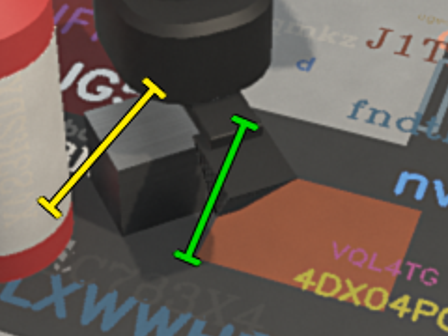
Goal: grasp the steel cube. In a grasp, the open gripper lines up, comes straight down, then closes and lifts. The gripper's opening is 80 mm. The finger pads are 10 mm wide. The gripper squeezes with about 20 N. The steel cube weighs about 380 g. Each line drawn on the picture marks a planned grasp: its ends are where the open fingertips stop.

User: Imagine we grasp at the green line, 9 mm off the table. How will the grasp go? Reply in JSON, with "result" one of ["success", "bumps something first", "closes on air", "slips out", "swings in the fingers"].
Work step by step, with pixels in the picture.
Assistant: Open fingertips: (187, 258) and (244, 122)
Way in: clear.
The fingers overlap it by 27 mm from their tips.
They meet a corner or a slope.
That's too steep for friction to hold.
Answer: {"result": "slips out"}
